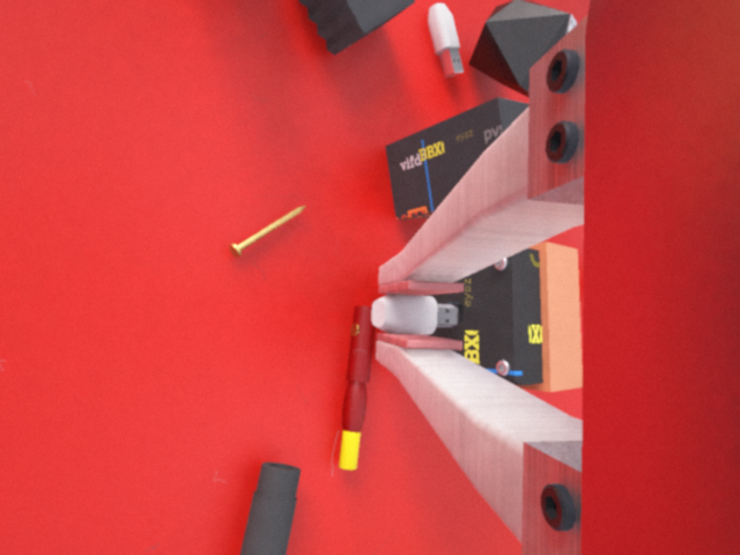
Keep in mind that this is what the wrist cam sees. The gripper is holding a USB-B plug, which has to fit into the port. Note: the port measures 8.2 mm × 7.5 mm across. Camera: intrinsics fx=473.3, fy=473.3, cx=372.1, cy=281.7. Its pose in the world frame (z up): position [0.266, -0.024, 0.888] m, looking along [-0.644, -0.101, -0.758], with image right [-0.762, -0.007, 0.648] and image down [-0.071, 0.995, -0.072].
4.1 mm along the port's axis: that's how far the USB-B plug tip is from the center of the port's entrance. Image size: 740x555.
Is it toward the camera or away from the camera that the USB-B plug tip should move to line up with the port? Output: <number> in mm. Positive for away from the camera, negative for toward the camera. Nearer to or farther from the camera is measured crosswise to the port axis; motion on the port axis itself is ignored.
+1.2
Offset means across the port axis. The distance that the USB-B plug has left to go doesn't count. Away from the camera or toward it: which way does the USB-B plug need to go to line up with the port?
away
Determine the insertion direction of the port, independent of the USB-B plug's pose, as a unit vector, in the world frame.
[-1.00, 0.00, 0.00]
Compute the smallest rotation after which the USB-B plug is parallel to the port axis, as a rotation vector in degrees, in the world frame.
[0, 0, 0]
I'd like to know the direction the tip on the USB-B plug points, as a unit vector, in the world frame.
[-1.00, 0.00, 0.00]
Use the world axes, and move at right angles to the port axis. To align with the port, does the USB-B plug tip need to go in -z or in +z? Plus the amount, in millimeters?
1.1 mm -z
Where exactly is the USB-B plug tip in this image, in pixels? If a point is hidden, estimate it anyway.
(450, 316)
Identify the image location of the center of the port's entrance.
(454, 312)
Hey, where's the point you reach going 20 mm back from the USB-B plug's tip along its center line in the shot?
(410, 314)
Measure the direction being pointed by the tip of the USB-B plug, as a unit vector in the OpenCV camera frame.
[0.76, 0.07, 0.64]
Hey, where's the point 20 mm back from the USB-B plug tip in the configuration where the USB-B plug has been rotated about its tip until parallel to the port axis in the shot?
(410, 314)
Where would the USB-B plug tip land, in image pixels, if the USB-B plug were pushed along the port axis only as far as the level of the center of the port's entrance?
(457, 316)
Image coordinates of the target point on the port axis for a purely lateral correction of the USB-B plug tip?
(447, 312)
